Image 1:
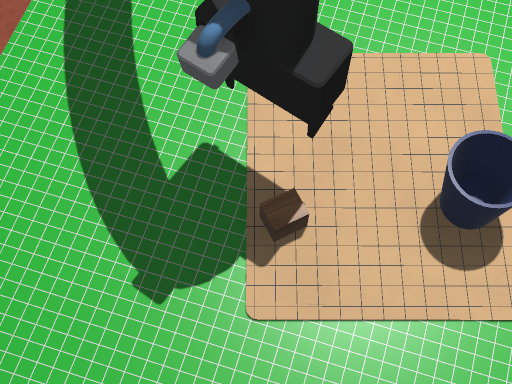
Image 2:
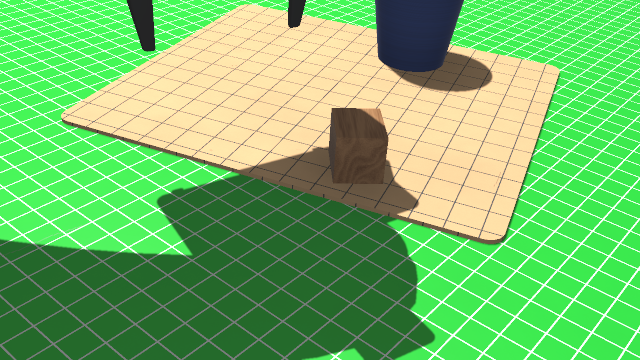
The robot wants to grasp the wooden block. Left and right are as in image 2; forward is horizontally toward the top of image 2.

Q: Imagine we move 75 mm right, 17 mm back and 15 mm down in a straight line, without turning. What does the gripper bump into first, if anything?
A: Nothing
